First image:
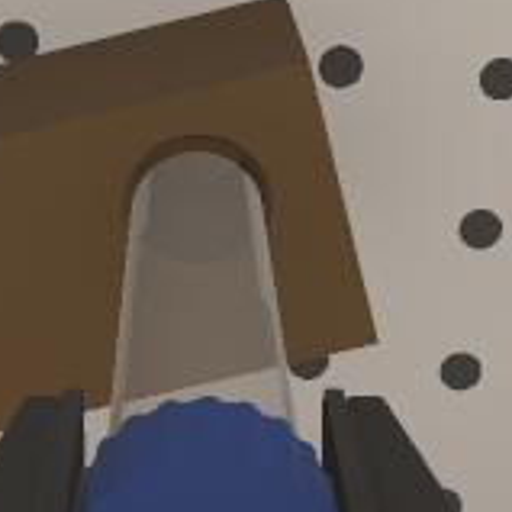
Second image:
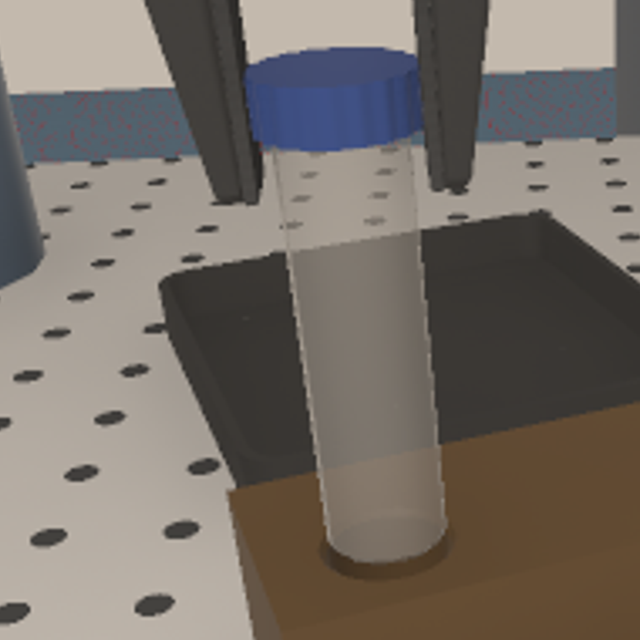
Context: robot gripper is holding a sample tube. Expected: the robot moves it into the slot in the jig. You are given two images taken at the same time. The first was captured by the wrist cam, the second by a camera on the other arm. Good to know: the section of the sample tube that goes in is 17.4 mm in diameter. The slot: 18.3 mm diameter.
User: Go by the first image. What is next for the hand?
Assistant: It's lined up and straight, so guide it straight in.
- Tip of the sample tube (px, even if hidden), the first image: [196, 210]
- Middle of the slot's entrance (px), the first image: [197, 205]
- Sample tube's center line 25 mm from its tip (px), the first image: [199, 302]
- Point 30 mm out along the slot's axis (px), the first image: [201, 318]
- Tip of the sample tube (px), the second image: [387, 534]
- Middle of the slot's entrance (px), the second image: [387, 542]
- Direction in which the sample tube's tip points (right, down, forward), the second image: [0.03, 0.86, 0.51]
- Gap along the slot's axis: 1 mm
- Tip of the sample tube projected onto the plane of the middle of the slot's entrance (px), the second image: [388, 542]
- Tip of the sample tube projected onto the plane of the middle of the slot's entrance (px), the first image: [196, 205]
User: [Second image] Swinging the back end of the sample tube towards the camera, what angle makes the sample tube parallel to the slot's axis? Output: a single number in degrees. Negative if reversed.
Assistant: 0.0
